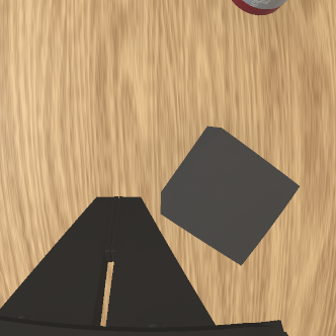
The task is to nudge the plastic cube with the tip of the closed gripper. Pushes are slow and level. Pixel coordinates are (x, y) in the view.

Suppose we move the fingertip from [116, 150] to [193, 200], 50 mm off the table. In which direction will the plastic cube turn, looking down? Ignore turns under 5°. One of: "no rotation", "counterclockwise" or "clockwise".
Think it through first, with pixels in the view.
In the view, it goes mostly right.
The center of mass is at [223, 190]. Projected to the push's height, it's at [230, 197].
The push's line passes below the center of mass.
Pushing right, below the center of mass, turns it counterclockwise.
Answer: counterclockwise
